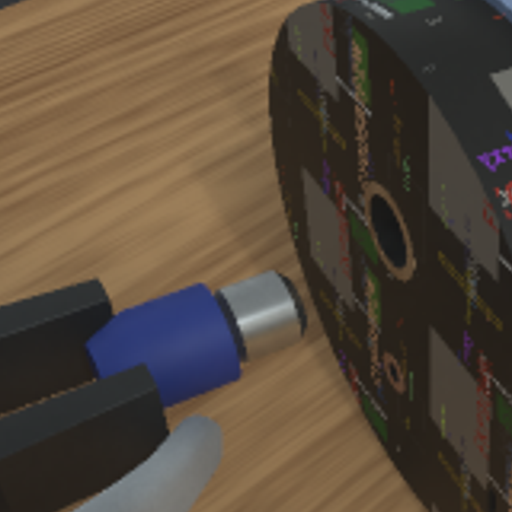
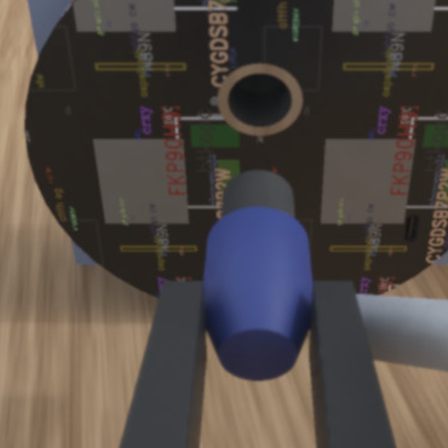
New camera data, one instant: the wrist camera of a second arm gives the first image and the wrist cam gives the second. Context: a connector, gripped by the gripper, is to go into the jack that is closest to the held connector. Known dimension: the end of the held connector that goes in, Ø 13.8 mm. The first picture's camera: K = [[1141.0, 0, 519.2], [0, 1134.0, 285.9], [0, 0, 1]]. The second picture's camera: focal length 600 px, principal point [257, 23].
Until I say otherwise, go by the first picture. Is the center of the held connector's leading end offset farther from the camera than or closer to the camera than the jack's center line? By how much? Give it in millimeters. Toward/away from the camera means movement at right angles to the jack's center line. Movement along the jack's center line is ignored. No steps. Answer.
6.7 mm farther
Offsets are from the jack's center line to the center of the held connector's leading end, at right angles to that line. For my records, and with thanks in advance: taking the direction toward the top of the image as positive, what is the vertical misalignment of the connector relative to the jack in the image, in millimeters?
-6.0 mm
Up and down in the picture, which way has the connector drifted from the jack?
Down
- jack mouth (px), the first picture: [388, 231]
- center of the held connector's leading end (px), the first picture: [295, 302]
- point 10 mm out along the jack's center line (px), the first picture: [336, 250]
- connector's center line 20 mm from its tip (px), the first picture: [185, 344]
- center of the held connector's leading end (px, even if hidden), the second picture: [257, 190]
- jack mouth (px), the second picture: [259, 100]
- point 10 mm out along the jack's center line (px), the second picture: [260, 128]
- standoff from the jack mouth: 18.4 mm
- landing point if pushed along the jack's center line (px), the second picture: [257, 134]
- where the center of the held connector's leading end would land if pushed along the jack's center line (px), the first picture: [388, 267]
